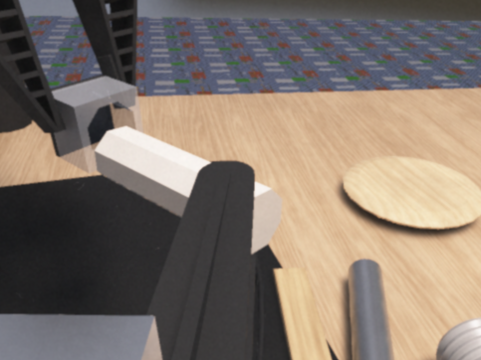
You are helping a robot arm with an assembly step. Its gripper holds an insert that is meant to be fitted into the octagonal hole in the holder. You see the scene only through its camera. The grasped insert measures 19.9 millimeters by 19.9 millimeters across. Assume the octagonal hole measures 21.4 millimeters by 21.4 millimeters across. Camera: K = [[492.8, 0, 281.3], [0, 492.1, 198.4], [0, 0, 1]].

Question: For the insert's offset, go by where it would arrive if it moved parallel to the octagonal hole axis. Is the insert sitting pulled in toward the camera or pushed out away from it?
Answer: Pulled in toward the camera, 5.0 mm.
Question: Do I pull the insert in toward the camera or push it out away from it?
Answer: Push it out away from the camera, 5.0 mm.
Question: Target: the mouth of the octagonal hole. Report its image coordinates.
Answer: (113, 129)
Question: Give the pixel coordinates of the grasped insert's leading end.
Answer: (119, 153)
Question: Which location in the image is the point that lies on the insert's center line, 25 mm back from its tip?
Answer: (162, 174)
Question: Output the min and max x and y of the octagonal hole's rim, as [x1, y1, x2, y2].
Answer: [88, 102, 135, 156]
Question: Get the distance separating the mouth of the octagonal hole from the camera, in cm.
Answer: 21.2 cm
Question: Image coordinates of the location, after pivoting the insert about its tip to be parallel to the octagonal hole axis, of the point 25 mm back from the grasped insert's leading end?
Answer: (162, 174)
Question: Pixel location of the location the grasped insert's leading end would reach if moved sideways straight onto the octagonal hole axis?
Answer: (137, 140)
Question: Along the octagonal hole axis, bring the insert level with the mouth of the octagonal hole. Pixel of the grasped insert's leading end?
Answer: (95, 142)
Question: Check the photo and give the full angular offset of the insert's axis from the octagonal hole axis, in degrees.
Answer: 0 degrees
